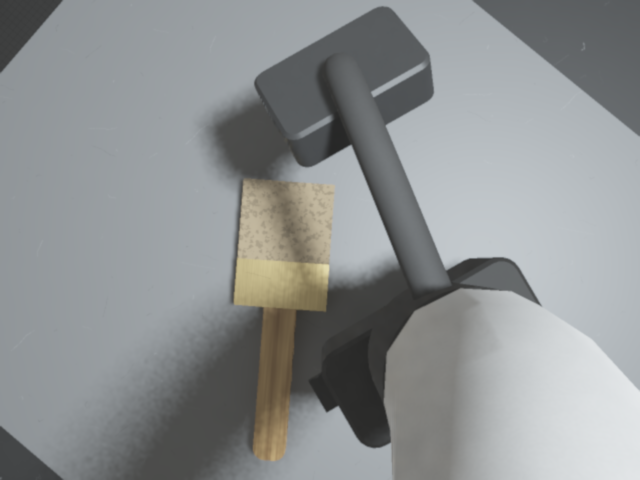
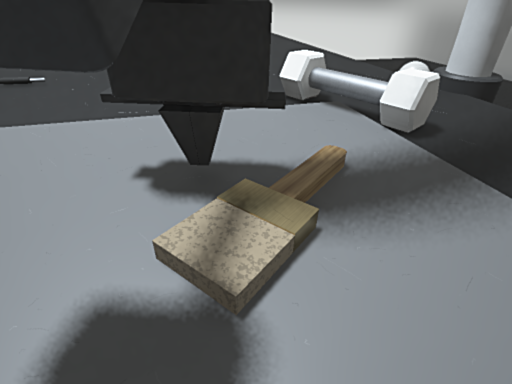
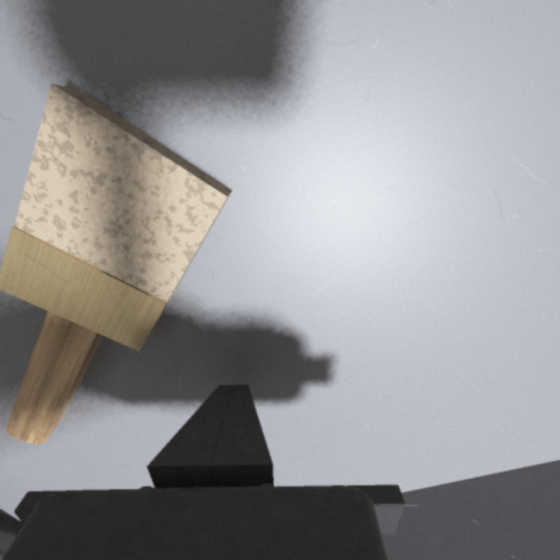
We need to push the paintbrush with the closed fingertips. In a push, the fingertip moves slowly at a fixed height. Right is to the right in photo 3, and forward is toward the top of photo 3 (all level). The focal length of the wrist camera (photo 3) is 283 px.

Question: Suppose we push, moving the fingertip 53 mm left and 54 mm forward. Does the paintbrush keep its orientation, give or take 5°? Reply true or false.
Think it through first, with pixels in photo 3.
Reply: The push goes from (234, 392) to (83, 291).
In photo 3, it goes mostly left.
The center of mass is at (89, 296).
The push's line passes through the center of mass.
Pushing left, through the center of mass, slides it with almost no turn.
Answer: true
